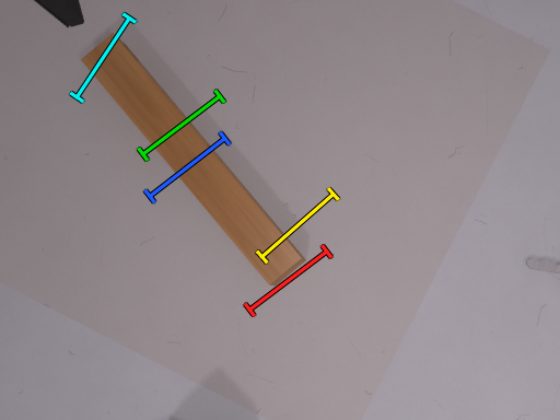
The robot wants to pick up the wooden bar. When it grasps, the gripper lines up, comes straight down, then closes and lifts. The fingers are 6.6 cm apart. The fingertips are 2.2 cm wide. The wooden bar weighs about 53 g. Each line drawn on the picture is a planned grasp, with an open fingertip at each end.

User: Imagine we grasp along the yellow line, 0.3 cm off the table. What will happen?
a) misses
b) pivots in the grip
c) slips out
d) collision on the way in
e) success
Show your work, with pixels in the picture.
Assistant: Open fingertips: [262, 256] and [333, 194]
Way in: a finger hits the wooden bar at [267, 267].
Answer: d
